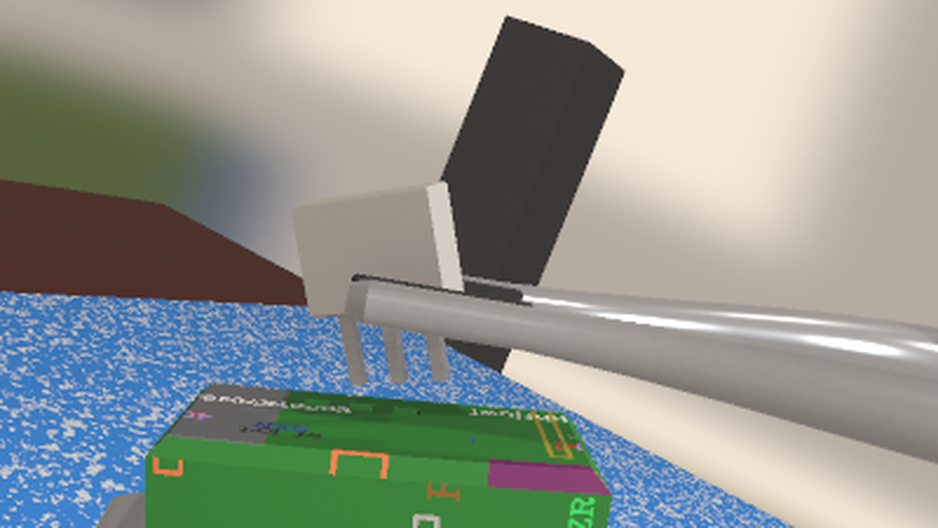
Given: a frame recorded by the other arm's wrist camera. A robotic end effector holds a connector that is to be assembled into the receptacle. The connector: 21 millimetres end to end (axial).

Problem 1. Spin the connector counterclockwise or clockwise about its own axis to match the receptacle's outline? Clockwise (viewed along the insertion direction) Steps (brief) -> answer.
Across its tip, its midline runs from (353,384) to (448,379)
Matched to the receptacle, that would run from (349,389) to (451,373)
So it's rolled about 21° clockwise
Answer: counterclockwise
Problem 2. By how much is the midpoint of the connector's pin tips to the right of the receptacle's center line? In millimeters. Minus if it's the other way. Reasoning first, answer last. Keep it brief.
Tip at (399,381), receptacle at (362,407)
Gap along the axis ≈ 3.3 mm
Pushed straight in, it lands at (397,409)
Its miss has a component of 35.7 px right
Scale that way ≈ 8.83 px/mm
Offset = 35.7 / 8.83 = 4.0 mm
Answer: 4.0
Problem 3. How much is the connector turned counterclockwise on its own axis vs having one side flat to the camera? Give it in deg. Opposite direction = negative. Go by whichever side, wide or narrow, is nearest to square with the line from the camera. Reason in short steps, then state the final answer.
Across its tip, its midline runs from (353,384) to (448,379)
Square to the camera, that would run from (348,390) to (451,372)
So it's rolled about 25° clockwise
Answer: -25
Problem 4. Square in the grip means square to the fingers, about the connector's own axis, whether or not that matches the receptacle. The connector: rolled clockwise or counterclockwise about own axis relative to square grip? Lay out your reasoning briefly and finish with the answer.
Across its tip, its midline runs from (353,384) to (448,379)
Square in the fingers, that would run from (348,389) to (451,373)
So it's rolled about 22° clockwise
Answer: clockwise
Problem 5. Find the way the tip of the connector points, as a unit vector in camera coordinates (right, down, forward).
[0.15, 0.97, 0.21]
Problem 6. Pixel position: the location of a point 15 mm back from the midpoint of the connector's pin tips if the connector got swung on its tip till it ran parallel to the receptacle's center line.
(411,249)
